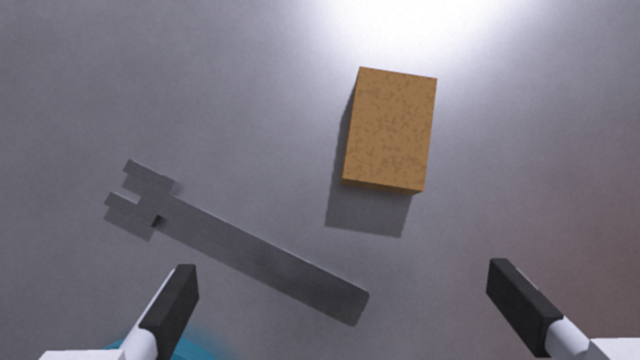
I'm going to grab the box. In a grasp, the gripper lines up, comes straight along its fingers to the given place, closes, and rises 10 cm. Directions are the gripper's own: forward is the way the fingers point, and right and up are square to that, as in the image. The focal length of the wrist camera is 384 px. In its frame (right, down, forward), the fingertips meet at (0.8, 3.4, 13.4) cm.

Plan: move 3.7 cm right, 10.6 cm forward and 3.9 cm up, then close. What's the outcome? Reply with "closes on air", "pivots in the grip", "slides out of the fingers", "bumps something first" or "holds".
holds

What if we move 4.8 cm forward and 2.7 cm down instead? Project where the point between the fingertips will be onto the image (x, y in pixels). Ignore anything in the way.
(335, 275)

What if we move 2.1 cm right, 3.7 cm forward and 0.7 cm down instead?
(382, 248)

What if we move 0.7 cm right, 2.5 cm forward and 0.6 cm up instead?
(355, 231)

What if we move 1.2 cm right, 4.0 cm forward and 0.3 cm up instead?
(362, 223)

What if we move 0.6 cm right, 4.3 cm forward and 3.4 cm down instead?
(348, 293)

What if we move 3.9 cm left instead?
(231, 280)

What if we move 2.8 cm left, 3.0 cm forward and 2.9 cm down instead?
(274, 301)

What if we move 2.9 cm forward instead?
(337, 241)
